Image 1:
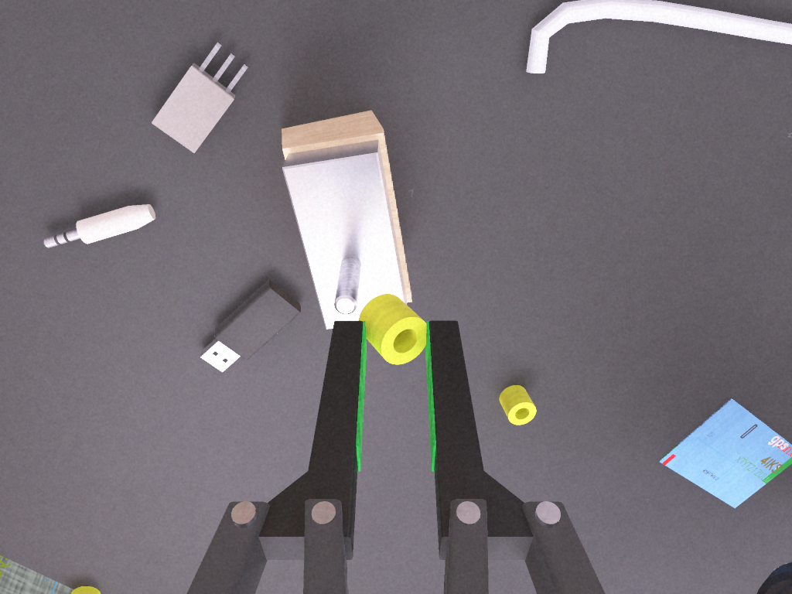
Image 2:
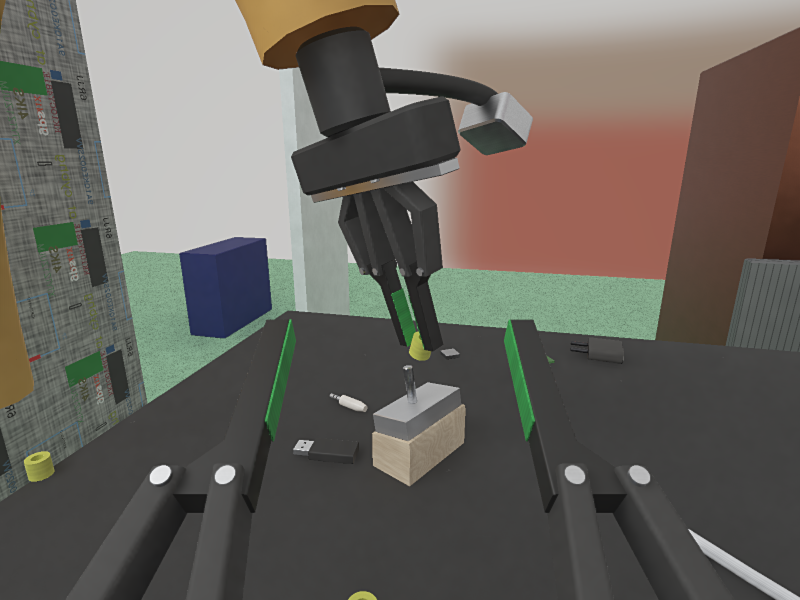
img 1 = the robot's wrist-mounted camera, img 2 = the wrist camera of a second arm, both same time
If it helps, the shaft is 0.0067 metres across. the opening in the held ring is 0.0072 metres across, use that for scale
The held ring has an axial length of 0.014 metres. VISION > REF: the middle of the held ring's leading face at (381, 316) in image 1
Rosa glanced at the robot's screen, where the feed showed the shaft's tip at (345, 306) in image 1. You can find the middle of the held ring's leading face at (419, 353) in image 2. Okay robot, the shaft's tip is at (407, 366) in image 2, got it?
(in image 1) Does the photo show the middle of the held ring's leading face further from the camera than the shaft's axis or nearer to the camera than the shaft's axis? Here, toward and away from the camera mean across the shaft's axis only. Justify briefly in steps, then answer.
Image 1: leading end at (381, 316), shaft at (345, 306)
Image 2: leading end at (419, 353), shaft at (407, 366)
Let g be the gap along the axis, d the offset away from image 1's camera, and s the offset to the right in image 1
s ≈ 10.4 mm
In image 1 it looks 1.5 mm out along the axis: 0.55 g + 0.84 d - 0.05 s = 1.5
In image 2 it looks 7.1 mm out along the axis: 0.95 g - 0.17 d - 0.27 s = 7.1
Solving: g = 9.7 mm, d = -4.0 mm
Answer: nearer

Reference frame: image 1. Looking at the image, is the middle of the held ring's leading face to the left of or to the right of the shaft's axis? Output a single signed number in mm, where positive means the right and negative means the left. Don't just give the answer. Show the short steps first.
Leading end at (381, 316), shaft at (345, 306)
Gap along the axis ≈ 9.7 mm
Pushed straight on, it lands at (381, 297)
Its miss has a component of 35.7 px to the right
Scale that way ≈ 3.44 px/mm
Offset = 35.7 / 3.44 = 10.4 mm
Answer: +10.4

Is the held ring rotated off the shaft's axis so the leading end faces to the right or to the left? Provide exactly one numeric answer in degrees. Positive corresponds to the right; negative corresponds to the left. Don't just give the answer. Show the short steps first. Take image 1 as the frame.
Leading end at (381, 316)
10 mm back along its center line: (398, 334)
If it were straight, that would be at (380, 337)
The difference has a component of 18.3 px to the right
At about 3.81 px/mm, that's 18.3 / 3.81 = 4.8 mm
Its tail end leans asin(4.8 / 10) = 29° that way, so its leading end points to the left
Answer: -29
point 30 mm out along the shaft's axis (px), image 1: (336, 371)
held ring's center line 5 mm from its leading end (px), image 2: (421, 348)
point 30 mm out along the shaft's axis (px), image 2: (401, 324)
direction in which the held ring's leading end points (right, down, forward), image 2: [-0.20, 0.83, 0.52]
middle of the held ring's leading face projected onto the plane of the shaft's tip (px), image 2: (421, 367)
